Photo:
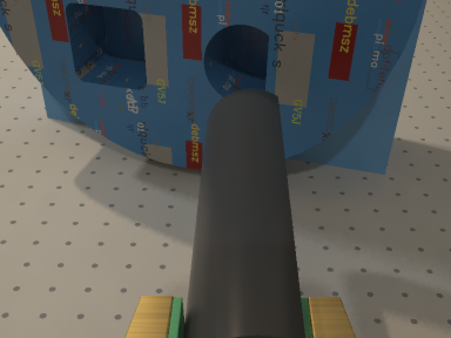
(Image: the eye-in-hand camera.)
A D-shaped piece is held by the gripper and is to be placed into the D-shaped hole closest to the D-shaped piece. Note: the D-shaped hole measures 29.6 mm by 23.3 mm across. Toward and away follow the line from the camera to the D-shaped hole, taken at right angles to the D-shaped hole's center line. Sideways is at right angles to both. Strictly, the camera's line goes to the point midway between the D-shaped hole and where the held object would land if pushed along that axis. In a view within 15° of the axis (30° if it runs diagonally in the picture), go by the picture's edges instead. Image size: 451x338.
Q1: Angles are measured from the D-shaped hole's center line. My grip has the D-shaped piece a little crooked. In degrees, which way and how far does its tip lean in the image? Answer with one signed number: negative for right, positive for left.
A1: 13°
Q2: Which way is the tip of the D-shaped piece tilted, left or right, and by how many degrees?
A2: Left, 13 degrees
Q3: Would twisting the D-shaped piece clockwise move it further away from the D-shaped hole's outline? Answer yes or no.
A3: No
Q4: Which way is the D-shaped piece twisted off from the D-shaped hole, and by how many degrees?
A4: Counterclockwise, 2°
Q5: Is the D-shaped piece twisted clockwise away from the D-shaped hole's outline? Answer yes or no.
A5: No
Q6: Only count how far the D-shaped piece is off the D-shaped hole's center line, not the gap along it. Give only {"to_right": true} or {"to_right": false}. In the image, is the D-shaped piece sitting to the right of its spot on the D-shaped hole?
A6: {"to_right": true}
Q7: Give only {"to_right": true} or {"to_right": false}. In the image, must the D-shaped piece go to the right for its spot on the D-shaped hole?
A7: {"to_right": false}
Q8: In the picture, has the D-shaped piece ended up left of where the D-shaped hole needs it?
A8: No
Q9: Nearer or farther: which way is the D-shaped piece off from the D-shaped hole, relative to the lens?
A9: Farther
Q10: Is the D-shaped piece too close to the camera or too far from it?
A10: Too far
